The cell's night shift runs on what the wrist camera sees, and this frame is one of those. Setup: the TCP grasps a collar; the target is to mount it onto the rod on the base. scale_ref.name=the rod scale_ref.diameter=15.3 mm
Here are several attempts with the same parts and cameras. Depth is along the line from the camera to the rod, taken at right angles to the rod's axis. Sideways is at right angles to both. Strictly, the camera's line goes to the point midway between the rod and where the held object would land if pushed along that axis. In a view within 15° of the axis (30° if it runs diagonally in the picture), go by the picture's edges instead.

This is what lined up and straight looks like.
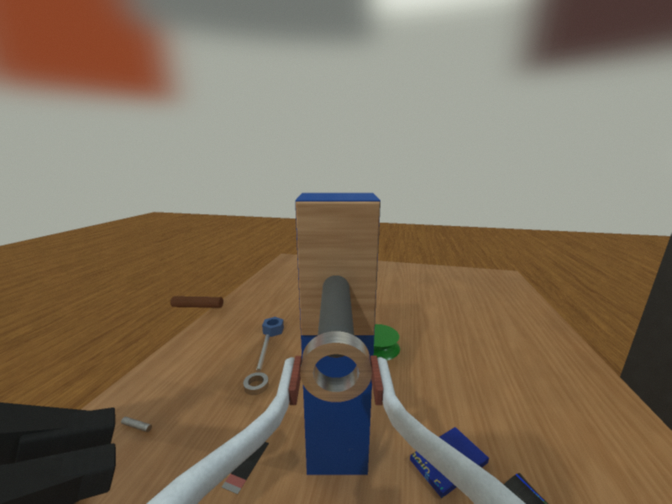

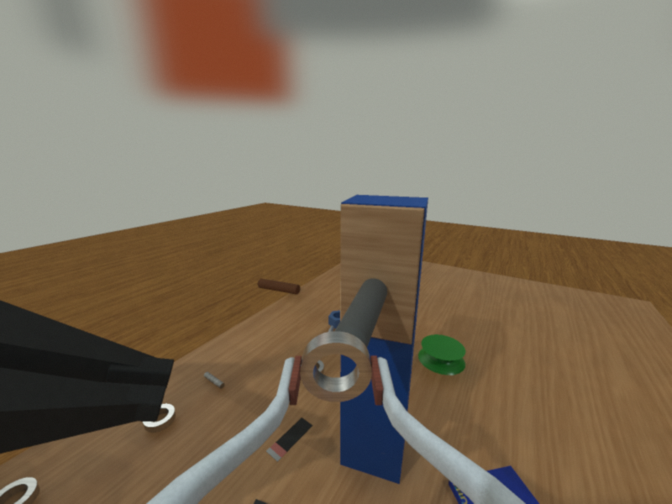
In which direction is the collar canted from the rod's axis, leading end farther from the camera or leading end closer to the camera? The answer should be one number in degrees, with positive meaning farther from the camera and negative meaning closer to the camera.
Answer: 7.4
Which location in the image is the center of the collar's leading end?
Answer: (335, 360)
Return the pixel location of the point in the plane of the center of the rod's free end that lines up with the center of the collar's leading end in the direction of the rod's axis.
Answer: (346, 338)
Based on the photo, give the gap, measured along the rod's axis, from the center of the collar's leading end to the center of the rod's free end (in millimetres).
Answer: 14.2 mm

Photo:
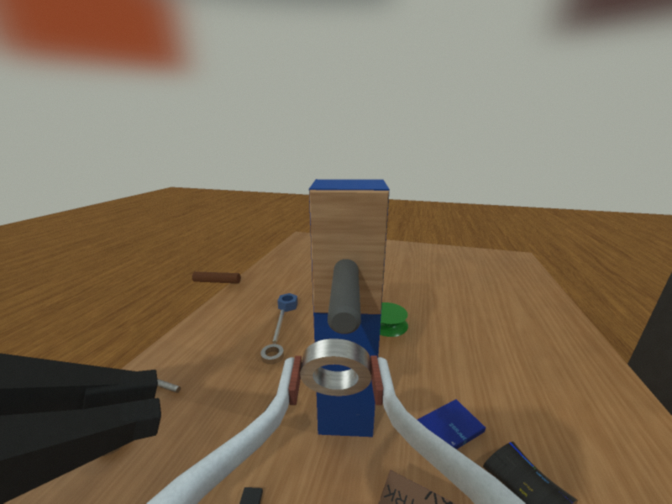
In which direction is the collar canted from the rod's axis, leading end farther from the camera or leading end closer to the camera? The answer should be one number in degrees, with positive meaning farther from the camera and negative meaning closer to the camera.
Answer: -14.1
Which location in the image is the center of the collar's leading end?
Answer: (336, 359)
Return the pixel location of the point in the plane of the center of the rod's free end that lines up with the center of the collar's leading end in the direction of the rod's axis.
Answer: (339, 318)
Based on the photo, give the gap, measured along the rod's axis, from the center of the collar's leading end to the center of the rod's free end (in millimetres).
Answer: 25.3 mm

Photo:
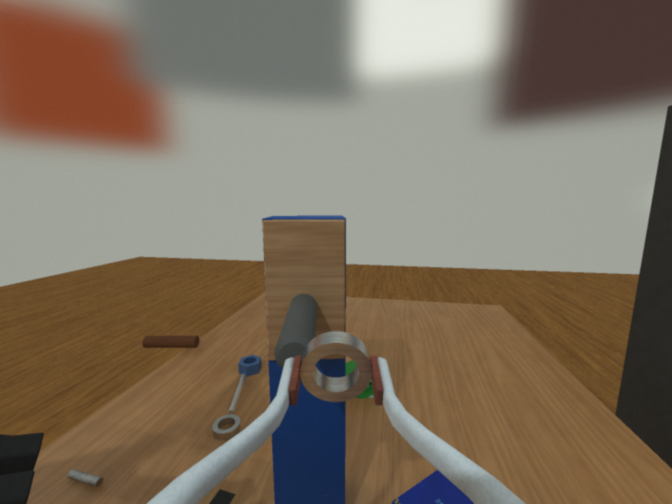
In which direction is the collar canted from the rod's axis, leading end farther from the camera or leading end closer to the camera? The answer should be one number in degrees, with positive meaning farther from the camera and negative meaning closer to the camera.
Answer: -8.6
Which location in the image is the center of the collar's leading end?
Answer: (336, 360)
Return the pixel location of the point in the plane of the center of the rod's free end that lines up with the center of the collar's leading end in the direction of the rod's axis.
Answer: (335, 354)
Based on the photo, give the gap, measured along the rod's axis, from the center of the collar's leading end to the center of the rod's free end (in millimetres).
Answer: 4.0 mm

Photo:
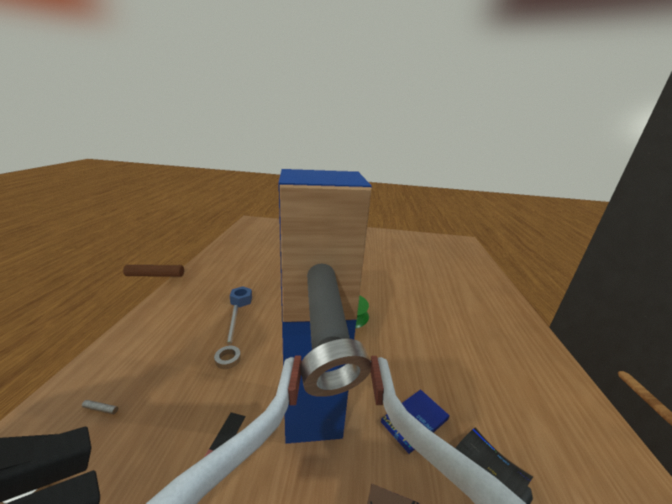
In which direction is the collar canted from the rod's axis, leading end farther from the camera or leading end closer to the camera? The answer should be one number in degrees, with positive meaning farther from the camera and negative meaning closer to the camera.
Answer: -13.6
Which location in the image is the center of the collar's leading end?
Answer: (333, 359)
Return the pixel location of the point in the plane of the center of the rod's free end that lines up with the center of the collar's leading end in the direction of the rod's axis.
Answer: (331, 347)
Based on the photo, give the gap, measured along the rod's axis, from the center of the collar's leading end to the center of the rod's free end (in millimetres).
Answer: 6.1 mm

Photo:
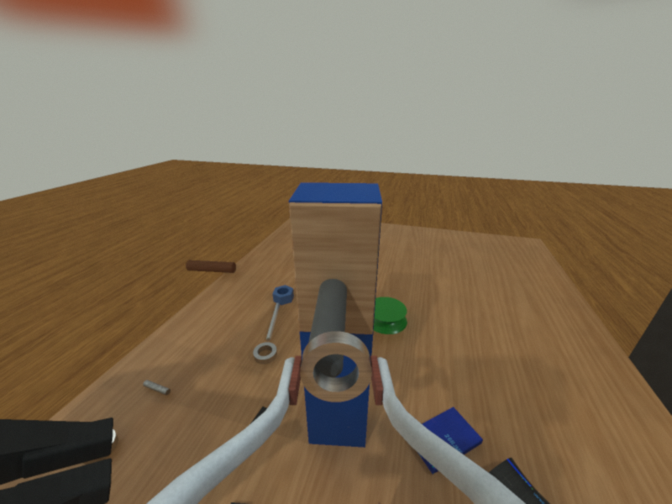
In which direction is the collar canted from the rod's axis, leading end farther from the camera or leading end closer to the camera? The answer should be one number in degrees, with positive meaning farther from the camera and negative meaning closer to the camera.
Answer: 10.0
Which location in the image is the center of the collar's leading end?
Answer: (335, 360)
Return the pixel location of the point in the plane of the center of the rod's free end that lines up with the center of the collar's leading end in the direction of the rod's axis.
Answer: (336, 355)
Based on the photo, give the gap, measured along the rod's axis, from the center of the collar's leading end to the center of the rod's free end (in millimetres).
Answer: 2.3 mm

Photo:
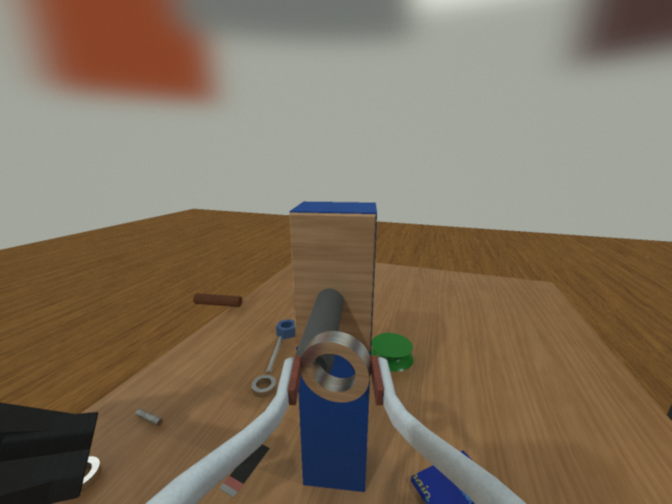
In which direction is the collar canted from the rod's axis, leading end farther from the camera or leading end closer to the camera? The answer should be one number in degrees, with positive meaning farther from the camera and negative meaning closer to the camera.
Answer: -1.7
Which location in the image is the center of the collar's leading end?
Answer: (338, 360)
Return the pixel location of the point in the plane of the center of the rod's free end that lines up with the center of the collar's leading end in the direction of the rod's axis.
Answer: (338, 356)
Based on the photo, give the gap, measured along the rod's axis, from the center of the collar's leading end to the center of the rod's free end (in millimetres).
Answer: 2.0 mm

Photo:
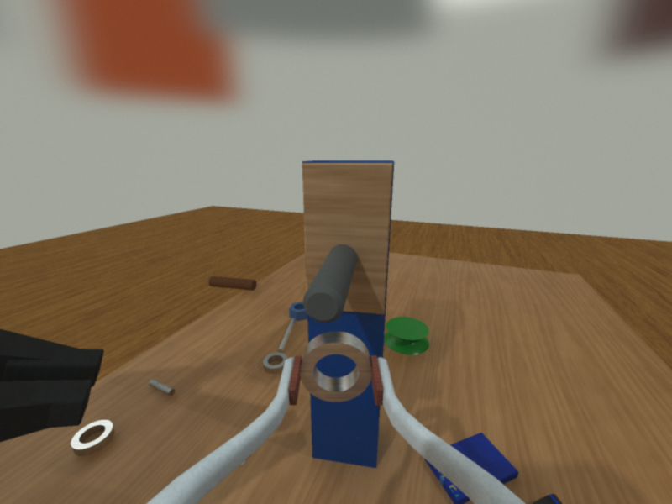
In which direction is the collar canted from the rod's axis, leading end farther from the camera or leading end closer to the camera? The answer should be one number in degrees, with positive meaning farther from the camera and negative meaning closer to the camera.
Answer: 2.7
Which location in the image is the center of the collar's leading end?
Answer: (335, 360)
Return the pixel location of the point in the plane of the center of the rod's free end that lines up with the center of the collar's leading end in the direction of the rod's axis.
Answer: (337, 354)
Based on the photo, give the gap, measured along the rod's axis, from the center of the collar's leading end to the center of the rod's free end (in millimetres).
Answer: 3.1 mm
